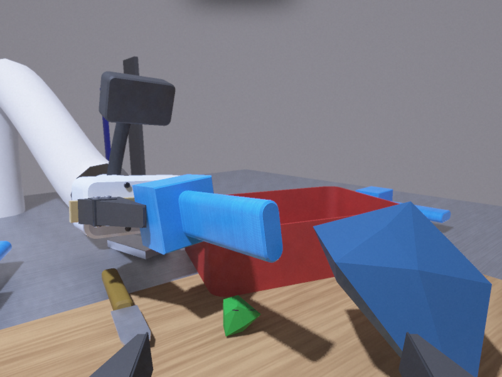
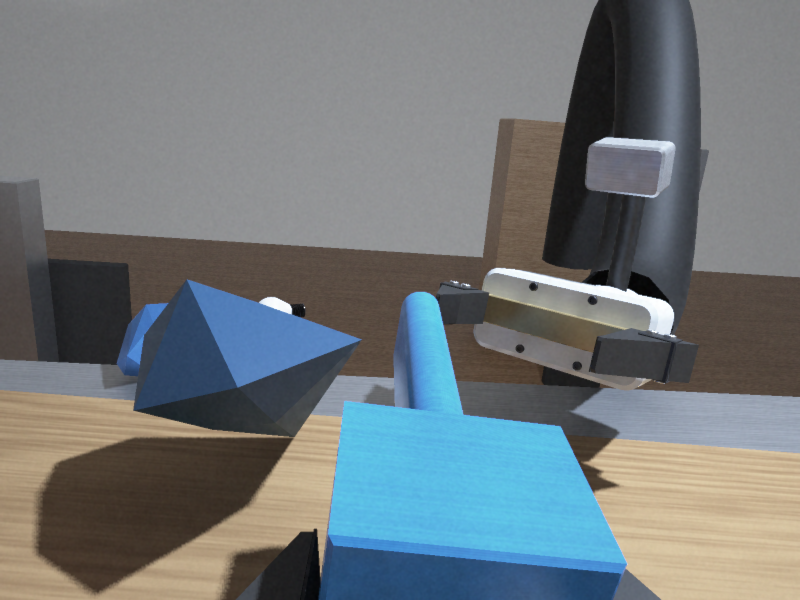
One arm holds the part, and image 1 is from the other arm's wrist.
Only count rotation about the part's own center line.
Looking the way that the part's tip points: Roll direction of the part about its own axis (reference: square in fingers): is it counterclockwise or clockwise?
Clockwise
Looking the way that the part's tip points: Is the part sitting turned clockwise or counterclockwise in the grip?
Clockwise
